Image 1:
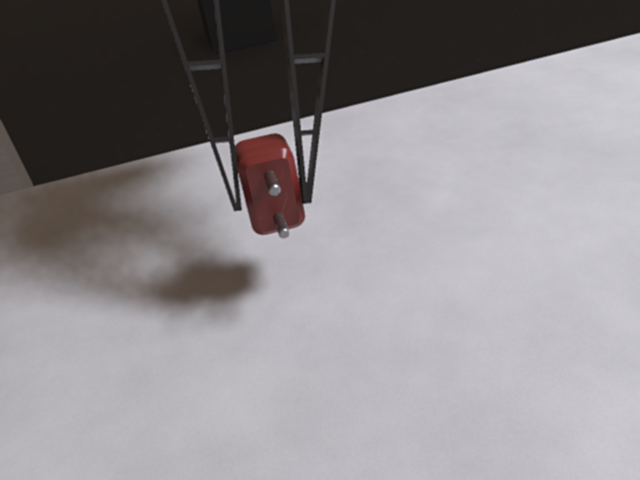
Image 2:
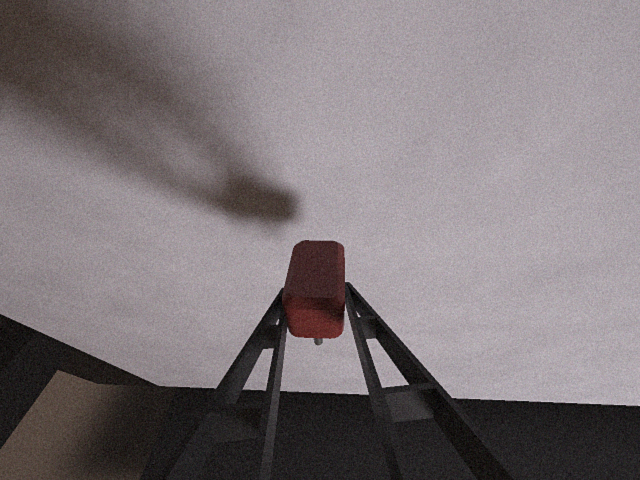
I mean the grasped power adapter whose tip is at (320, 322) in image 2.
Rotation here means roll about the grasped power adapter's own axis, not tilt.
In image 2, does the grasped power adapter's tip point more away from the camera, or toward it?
Away
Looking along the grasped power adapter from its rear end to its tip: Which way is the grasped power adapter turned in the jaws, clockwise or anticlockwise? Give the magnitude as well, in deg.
Clockwise, 8 deg
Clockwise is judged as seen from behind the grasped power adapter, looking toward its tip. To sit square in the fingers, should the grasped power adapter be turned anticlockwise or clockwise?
Anticlockwise
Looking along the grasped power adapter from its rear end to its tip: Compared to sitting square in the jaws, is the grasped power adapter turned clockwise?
Yes
